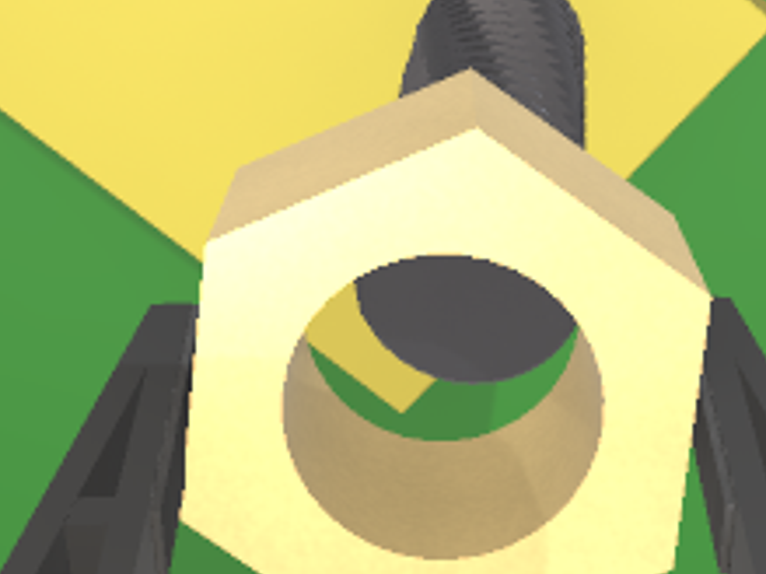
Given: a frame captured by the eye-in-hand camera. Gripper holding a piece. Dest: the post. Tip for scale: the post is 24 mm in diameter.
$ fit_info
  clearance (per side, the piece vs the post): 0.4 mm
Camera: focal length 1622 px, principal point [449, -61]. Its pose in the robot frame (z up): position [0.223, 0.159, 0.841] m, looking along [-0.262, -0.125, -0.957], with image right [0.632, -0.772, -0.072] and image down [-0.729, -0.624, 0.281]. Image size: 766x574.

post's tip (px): [469, 285]
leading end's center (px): [441, 310]
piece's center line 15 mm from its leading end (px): [442, 379]
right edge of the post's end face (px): [578, 301]
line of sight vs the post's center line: 28.6 degrees
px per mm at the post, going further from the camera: 9.0
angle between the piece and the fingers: 17.5 degrees
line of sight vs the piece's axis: 21.1 degrees

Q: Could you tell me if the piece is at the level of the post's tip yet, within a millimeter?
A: no
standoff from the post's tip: 16.0 mm
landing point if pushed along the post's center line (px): [454, 229]

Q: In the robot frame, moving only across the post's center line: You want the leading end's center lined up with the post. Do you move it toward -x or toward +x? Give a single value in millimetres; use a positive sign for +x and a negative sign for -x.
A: -3.7

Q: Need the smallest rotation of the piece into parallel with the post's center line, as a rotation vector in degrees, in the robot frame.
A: [2, -9, 0]

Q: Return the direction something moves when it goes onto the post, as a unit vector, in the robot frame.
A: [0.00, 0.00, -1.00]

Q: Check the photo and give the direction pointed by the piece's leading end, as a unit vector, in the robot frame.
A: [-0.16, -0.03, -0.99]

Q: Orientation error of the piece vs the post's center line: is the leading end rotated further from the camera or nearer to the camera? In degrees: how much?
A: 8.7 degrees further

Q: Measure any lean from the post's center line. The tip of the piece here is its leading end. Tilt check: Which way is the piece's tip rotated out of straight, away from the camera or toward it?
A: The tip is rotated 8.7° away from the camera.

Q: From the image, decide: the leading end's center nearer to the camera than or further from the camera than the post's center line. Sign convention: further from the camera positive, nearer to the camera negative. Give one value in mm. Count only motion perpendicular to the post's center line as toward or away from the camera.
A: -5.9

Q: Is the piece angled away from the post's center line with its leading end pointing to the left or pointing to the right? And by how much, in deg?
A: 3.6 degrees left

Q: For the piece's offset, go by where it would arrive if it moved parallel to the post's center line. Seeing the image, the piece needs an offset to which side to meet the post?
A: The right

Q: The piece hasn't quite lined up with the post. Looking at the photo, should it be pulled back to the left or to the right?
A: It should be pulled back to the right.
